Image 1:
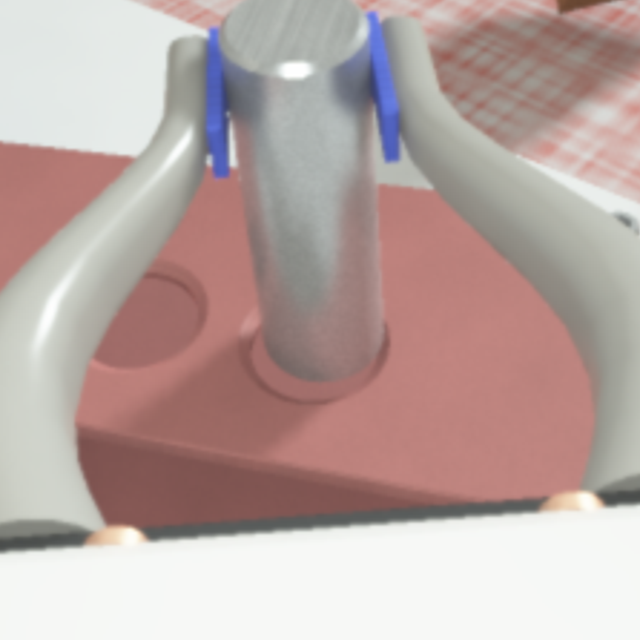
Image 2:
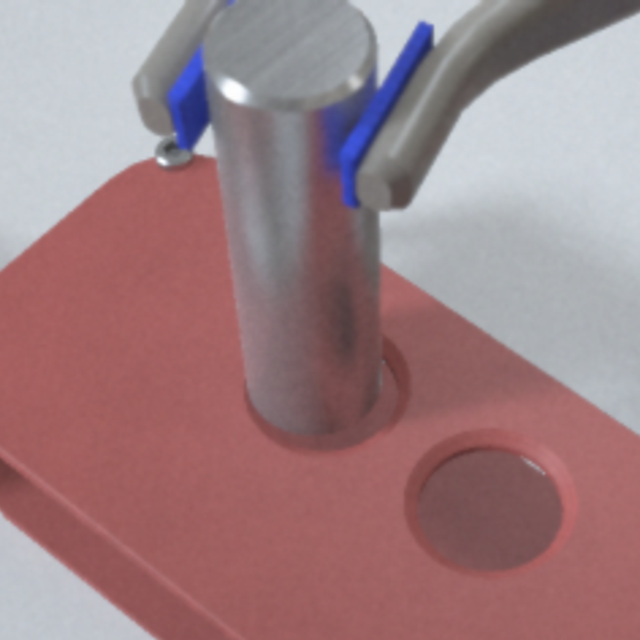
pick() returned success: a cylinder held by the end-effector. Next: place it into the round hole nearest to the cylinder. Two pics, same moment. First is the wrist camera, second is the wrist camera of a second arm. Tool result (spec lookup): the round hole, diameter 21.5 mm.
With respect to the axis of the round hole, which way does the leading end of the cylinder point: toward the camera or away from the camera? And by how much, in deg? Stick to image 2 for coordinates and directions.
toward, 2°

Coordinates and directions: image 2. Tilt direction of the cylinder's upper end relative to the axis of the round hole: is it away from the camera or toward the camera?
away

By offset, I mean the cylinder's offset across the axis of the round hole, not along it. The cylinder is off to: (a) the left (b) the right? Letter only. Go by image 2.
a

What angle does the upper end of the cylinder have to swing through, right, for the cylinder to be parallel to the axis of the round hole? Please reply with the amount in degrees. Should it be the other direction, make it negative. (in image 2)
-1

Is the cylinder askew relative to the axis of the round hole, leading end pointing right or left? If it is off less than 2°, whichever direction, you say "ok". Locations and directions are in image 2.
ok

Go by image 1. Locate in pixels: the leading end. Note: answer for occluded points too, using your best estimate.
(323, 334)

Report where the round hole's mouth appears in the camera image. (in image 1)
(313, 340)

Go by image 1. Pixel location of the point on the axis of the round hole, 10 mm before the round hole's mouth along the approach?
(309, 299)

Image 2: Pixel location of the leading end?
(315, 384)

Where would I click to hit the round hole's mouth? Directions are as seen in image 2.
(327, 385)

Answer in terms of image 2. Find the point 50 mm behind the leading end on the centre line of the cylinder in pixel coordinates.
(296, 137)

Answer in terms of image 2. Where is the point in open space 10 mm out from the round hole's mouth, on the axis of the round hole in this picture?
(323, 346)

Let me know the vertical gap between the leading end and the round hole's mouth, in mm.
0.5 mm

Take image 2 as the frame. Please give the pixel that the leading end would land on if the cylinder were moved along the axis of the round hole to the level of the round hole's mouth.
(315, 385)

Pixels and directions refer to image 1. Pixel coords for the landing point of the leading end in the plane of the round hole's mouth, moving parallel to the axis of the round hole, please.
(323, 335)
